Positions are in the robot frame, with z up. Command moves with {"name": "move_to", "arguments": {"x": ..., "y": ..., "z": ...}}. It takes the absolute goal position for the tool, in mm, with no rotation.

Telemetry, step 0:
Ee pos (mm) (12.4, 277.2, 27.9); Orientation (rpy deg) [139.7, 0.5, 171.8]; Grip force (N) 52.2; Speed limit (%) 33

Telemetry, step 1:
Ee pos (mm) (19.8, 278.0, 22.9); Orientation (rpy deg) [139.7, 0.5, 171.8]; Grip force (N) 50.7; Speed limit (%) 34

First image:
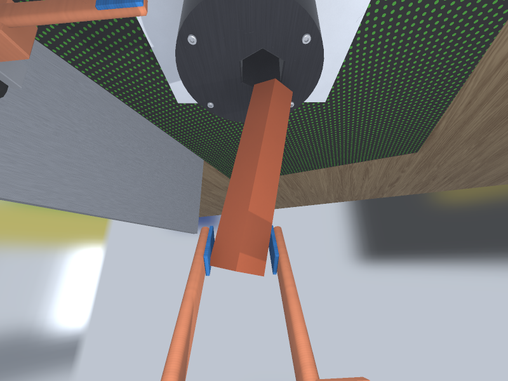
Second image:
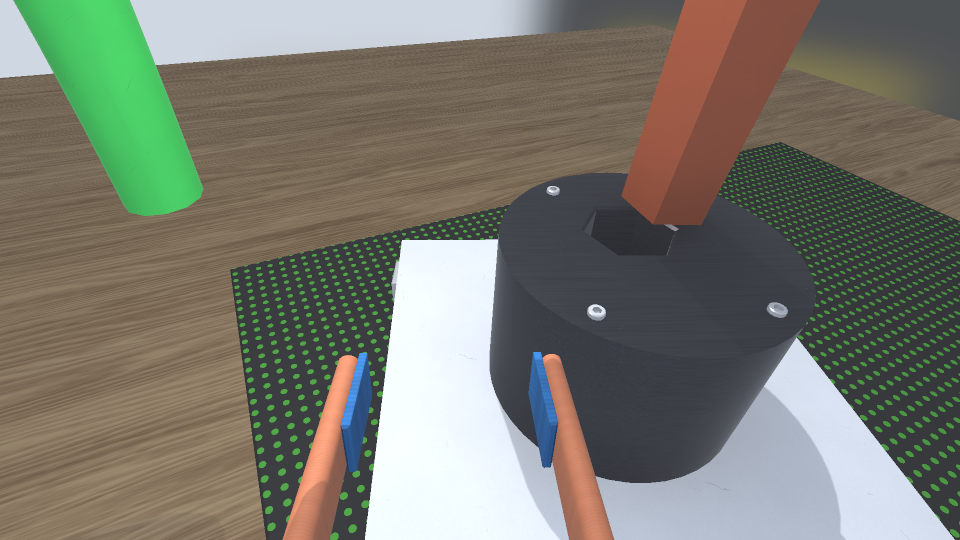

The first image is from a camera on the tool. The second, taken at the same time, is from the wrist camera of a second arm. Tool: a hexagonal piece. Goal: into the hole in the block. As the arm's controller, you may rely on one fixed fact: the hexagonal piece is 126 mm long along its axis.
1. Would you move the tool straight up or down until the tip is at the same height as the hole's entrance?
{"name": "move_to", "arguments": {"x": 19.8, "y": 278.0, "z": 14.4}}
